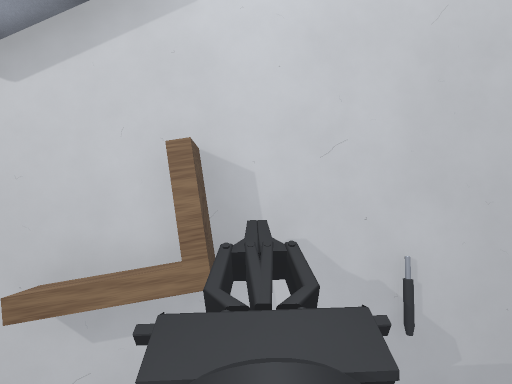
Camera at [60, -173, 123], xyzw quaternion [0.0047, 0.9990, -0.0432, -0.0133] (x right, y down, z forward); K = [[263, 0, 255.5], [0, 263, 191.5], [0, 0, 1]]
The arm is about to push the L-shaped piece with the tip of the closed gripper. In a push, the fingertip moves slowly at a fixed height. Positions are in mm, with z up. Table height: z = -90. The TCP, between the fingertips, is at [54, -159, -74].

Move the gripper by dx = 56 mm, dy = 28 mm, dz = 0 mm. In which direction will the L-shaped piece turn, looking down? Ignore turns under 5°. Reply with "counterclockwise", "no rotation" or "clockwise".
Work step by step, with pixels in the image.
The push goes from [257, 233] to [180, 273].
In the image, it goes mostly left.
The center of mass is at [148, 253].
The push's line passes below the center of mass.
Pushing left, below the center of mass, turns it clockwise.
Answer: clockwise
